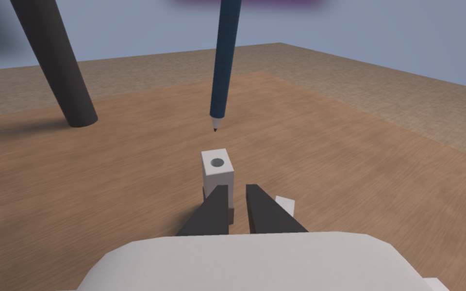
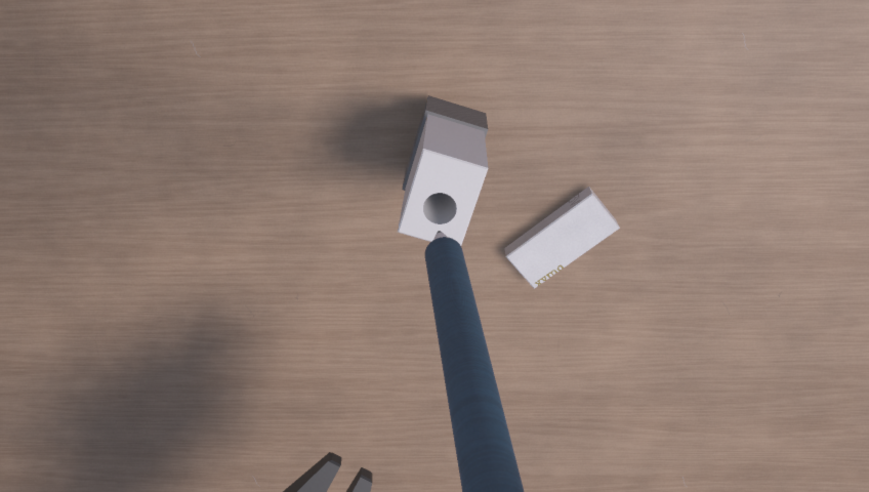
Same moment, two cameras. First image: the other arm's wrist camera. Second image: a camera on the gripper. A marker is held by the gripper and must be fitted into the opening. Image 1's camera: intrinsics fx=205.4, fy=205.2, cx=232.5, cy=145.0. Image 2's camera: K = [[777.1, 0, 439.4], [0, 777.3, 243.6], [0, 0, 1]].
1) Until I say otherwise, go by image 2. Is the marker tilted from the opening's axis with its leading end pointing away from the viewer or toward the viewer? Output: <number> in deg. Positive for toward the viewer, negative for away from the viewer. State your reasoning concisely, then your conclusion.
Leading end at (439, 232)
50 mm back along its center line: (455, 309)
If it were straight, that would be at (435, 300)
The difference has a component of 8.5 px away from the viewer
At about 3.11 px/mm, that's 8.5 / 3.11 = 2.7 mm
Its tail end leans asin(2.7 / 50) = 3° that way, so its leading end points toward the viewer
So: 3

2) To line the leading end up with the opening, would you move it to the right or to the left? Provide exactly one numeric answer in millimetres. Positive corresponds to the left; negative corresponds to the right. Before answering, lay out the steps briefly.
Leading end at (439, 232), opening at (439, 208)
Gap along the axis ≈ 32.2 mm
Pushed straight in, it lands at (441, 199)
Its miss has a component of 0.6 px to the right
Scale that way ≈ 2.62 px/mm
Offset = 0.6 / 2.62 = 0.2 mm
So: 0.2

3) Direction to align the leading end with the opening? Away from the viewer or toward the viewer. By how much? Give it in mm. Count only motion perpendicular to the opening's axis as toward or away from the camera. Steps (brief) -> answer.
Image 2: leading end at (439, 232), opening at (439, 208)
Image 1: leading end at (215, 131), opening at (217, 162)
Let g be the gap along the axis, d the offset away from image 2's camera, and s the offset to the right in image 2
s ≈ 0.2 mm
In image 2 it looks 8.0 mm out along the axis: 0.36 g + 0.93 d = 8.0
In image 1 it looks 26.9 mm out along the axis: 0.76 g - 0.59 d + 0.26 s = 26.9
Solving: g = 32.3 mm, d = -3.9 mm
So: away, 3.9 mm

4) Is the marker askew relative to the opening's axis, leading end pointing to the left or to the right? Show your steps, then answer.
Leading end at (439, 232)
50 mm back along its center line: (455, 309)
If it were straight, that would be at (435, 300)
The difference has a component of 20.6 px to the right
At about 3.52 px/mm, that's 20.6 / 3.52 = 5.9 mm
Its tail end leans asin(5.9 / 50) = 7° that way, so its leading end points to the left
So: left
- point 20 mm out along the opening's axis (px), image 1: (216, 145)
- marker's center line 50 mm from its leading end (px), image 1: (222, 73)
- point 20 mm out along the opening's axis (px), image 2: (438, 228)
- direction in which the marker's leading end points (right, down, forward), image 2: [-0.09, -0.46, 0.89]
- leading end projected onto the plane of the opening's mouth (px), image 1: (215, 160)
